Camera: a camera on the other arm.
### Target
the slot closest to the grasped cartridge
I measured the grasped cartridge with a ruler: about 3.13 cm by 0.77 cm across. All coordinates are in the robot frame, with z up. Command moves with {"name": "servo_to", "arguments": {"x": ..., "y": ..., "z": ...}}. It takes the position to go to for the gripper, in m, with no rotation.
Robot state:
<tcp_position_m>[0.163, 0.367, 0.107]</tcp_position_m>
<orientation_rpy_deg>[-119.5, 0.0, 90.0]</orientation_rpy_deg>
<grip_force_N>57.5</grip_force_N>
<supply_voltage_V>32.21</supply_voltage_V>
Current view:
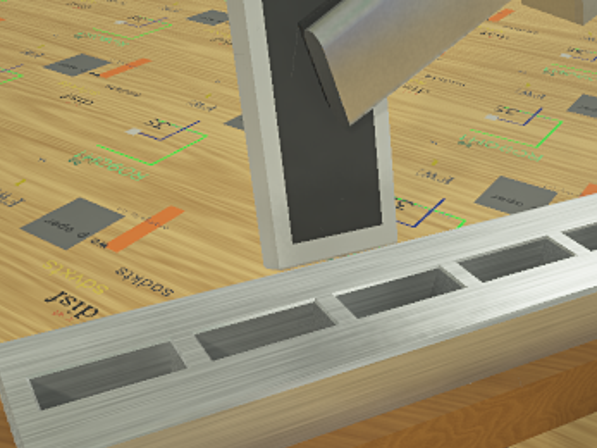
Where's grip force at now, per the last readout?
57.5 N
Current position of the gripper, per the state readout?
[0.163, 0.367, 0.107]
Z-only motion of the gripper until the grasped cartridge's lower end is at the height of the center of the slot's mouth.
{"name": "servo_to", "arguments": {"x": 0.163, "y": 0.367, "z": 0.086}}
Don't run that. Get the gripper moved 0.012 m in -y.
{"name": "servo_to", "arguments": {"x": 0.163, "y": 0.355, "z": 0.107}}
